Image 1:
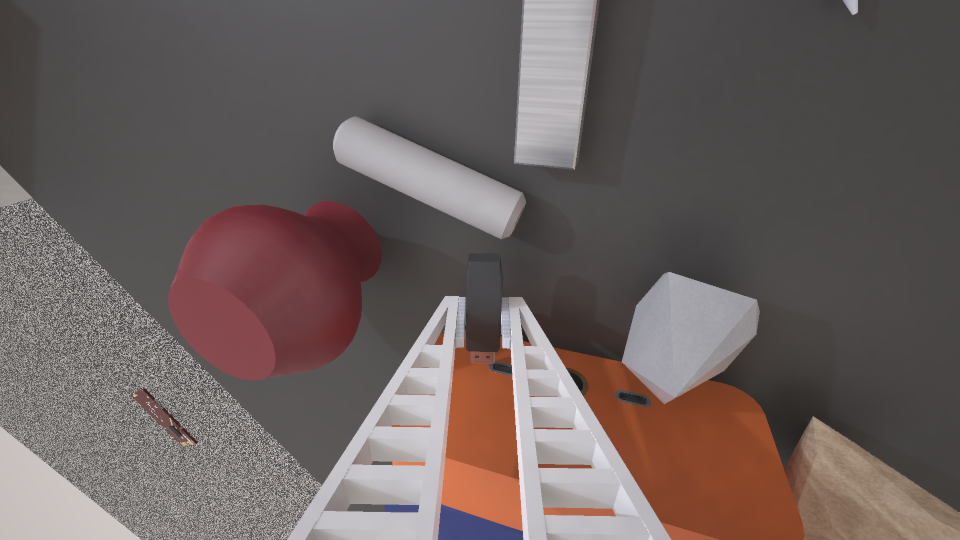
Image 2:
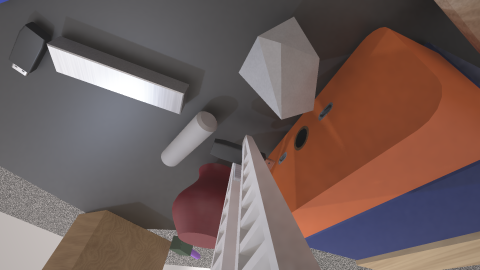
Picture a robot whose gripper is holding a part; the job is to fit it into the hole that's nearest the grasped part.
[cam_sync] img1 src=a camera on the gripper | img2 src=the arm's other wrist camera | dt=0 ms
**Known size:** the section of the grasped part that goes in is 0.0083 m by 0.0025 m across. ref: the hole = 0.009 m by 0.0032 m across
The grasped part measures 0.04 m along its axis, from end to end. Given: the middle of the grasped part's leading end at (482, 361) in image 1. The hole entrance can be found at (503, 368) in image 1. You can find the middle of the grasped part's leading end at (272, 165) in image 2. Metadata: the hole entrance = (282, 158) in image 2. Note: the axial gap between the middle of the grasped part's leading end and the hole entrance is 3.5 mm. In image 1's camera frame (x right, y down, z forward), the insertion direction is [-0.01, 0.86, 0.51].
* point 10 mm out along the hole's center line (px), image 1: (504, 346)
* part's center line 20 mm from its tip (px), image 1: (483, 314)
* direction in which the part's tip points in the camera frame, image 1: [-0.01, 0.86, 0.51]
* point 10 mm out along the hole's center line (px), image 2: (268, 153)
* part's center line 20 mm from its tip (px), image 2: (243, 156)
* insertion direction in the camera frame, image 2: [0.93, 0.32, 0.17]
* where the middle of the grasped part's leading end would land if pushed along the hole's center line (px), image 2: (277, 167)
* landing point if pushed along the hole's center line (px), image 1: (482, 369)

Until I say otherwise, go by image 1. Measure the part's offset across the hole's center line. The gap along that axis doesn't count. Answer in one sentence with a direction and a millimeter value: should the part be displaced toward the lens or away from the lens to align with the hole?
It should be displaced 1 mm away from the lens.

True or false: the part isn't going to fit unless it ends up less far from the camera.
False

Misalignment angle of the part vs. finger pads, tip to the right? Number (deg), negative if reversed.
0

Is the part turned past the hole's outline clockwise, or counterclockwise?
counterclockwise

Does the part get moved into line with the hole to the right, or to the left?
right

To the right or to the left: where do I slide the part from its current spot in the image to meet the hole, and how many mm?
To the right, 7 mm

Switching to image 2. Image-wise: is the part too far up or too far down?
Too far down
